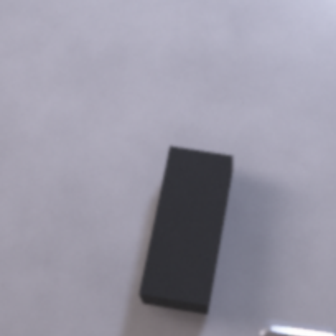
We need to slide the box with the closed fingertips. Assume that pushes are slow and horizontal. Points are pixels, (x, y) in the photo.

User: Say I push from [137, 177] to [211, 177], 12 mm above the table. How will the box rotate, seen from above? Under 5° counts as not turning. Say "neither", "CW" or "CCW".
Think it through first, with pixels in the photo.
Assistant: In the photo, it goes mostly right.
The center of mass is at [188, 228].
The push's line passes above the center of mass.
Pushing right, above the center of mass, turns it clockwise.
Answer: CW
